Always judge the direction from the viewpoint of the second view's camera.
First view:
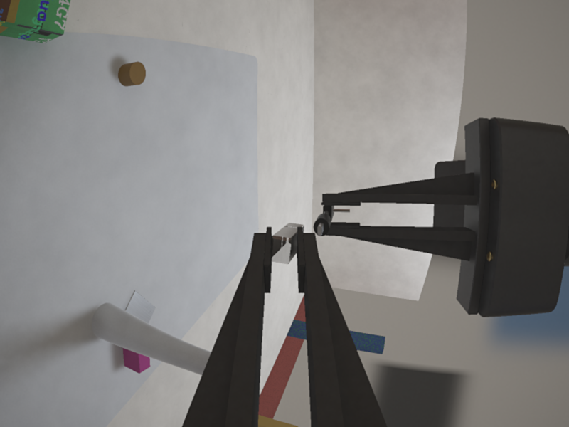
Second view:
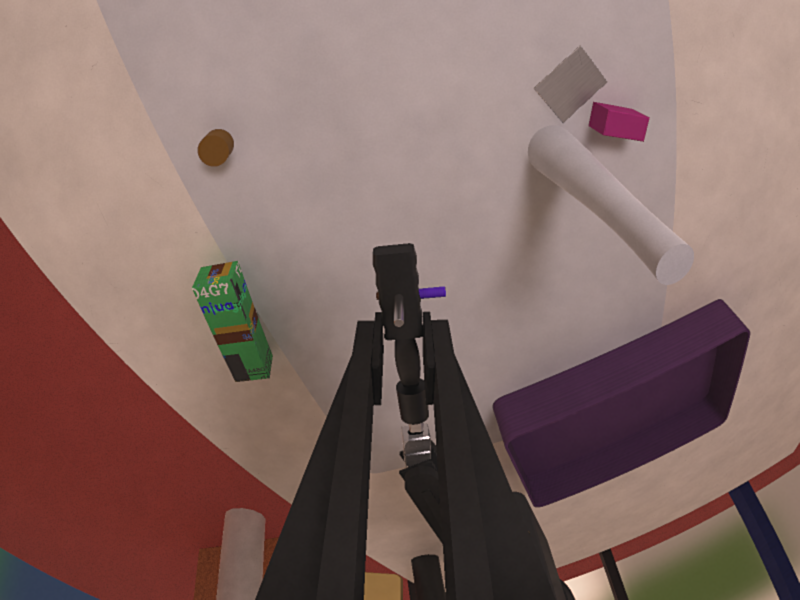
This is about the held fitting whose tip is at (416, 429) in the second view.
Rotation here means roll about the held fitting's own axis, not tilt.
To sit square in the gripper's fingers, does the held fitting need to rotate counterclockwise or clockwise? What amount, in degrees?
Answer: 0.1 degrees counterclockwise
